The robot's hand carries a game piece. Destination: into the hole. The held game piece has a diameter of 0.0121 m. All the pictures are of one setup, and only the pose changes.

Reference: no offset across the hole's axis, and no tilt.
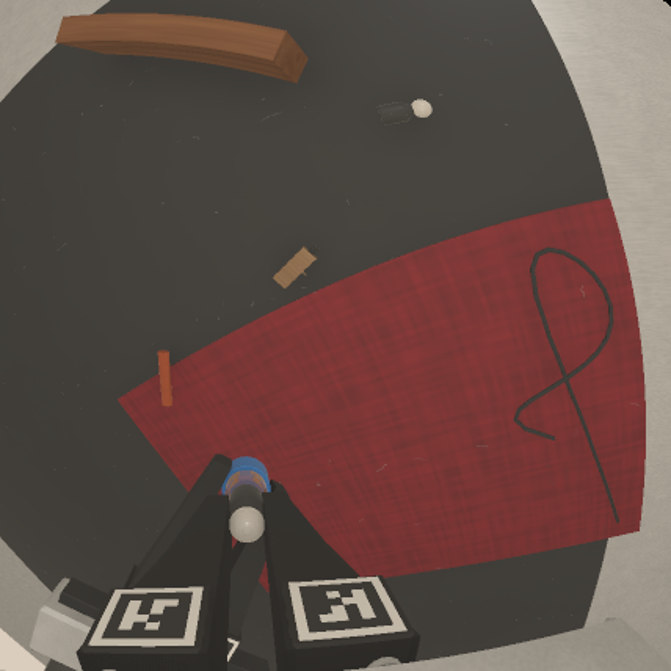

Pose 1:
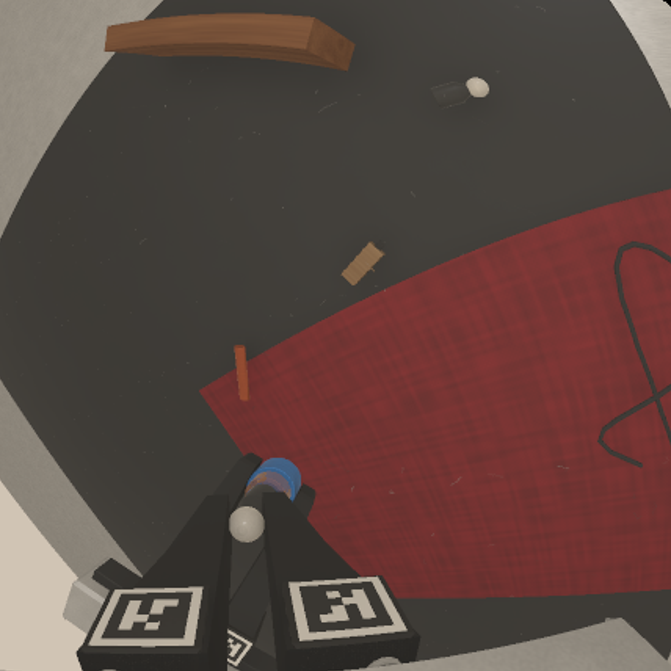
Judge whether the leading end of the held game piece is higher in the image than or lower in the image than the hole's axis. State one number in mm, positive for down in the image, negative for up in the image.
0.0
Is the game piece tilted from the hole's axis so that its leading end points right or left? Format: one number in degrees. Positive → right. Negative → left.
0

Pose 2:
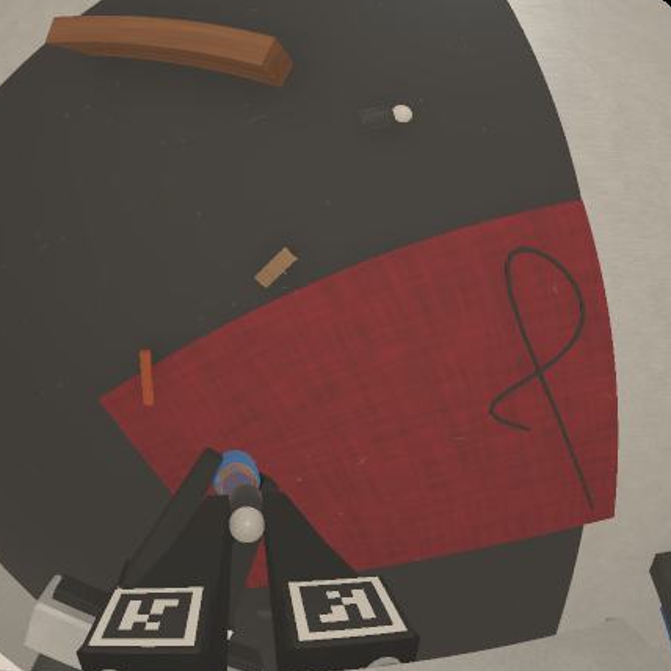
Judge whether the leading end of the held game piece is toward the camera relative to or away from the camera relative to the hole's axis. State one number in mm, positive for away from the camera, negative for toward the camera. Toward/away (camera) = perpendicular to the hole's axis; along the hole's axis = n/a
1.8
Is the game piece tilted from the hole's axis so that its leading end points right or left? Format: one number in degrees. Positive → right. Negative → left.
4
